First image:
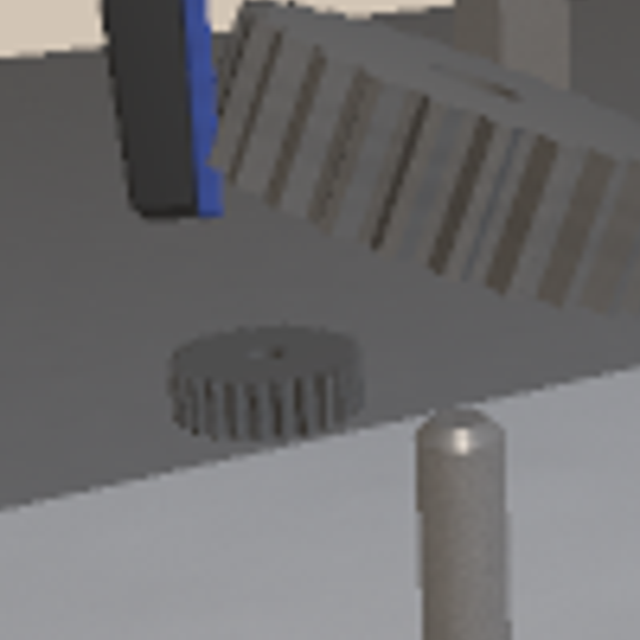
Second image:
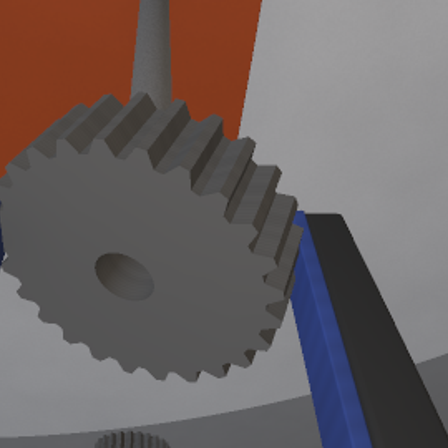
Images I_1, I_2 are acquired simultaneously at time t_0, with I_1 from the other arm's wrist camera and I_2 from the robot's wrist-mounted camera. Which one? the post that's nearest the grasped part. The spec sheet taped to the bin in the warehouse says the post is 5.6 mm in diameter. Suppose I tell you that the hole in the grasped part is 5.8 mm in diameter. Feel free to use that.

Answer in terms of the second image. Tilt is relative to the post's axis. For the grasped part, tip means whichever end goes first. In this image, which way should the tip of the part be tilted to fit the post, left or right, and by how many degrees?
Left, 21 degrees
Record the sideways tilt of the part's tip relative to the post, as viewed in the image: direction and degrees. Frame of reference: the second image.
Right, 21°
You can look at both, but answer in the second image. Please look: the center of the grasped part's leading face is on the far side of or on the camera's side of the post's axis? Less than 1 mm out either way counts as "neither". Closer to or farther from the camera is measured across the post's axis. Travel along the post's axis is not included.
neither
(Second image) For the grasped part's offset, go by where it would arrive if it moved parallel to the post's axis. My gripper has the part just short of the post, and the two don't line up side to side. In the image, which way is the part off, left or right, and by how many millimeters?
Right, 1.3 mm
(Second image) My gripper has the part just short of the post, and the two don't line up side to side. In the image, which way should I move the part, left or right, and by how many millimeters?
Left, 1.3 mm
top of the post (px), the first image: (459, 418)
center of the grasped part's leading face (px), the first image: (428, 220)
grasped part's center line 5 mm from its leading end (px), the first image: (456, 142)
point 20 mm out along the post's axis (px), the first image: (447, 99)
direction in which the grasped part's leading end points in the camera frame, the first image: [-0.34, 0.92, 0.20]
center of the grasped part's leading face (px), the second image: (160, 222)
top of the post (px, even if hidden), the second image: (149, 148)
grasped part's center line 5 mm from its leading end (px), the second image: (140, 252)
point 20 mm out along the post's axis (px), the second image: (145, 267)
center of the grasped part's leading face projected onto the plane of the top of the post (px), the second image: (160, 154)
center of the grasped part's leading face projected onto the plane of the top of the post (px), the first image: (436, 416)
